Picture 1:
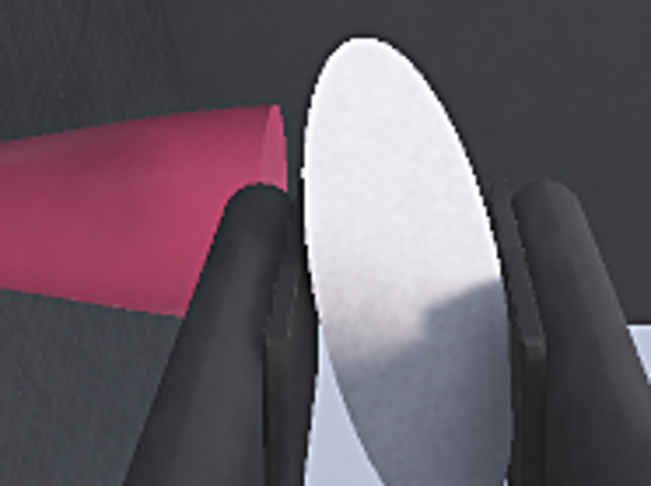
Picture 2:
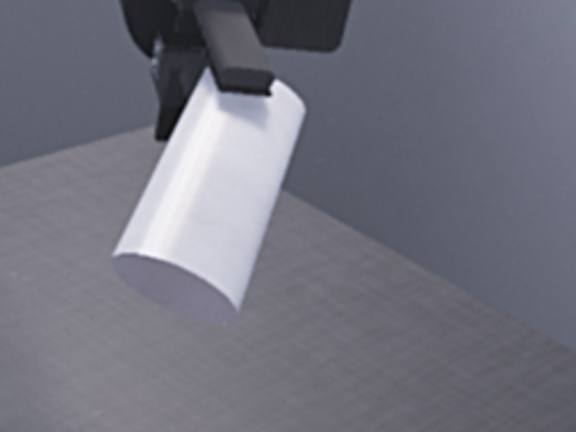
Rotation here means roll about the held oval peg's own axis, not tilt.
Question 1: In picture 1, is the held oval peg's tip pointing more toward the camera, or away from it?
Away
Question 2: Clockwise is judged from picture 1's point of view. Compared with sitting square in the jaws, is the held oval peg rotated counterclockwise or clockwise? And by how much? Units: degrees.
Counterclockwise, 12.4 deg
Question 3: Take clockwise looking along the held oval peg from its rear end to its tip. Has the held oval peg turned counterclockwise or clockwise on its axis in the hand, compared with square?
Counterclockwise
